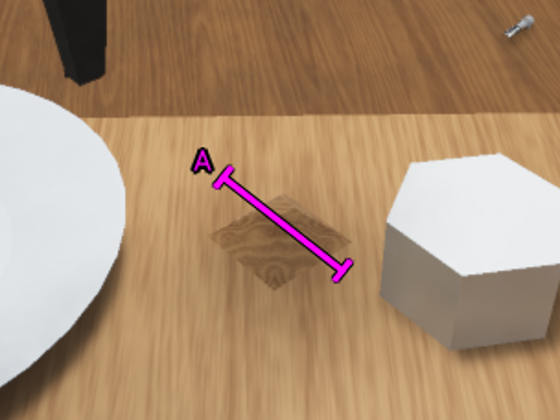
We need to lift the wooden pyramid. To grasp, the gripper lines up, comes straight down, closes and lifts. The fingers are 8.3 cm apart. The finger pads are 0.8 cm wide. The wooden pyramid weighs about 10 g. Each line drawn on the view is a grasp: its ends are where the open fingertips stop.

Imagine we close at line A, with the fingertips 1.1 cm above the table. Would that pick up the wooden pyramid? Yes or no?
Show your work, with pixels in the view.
Open fingertips: [223, 177] and [342, 270]
Way in: clear.
The fingers overlap it by 0.8 cm from their tips.
They meet a corner or a slope.
That's too steep for friction to hold.
Answer: No
